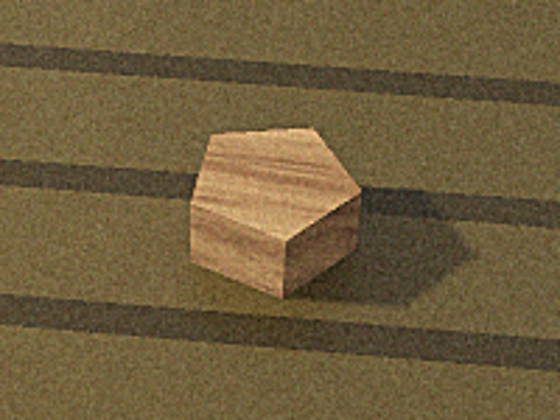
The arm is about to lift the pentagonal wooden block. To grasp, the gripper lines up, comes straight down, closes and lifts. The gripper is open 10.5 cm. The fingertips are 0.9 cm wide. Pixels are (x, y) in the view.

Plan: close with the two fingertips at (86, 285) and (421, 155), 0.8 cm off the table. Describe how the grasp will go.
It's held firmly, and lifts cleanly.
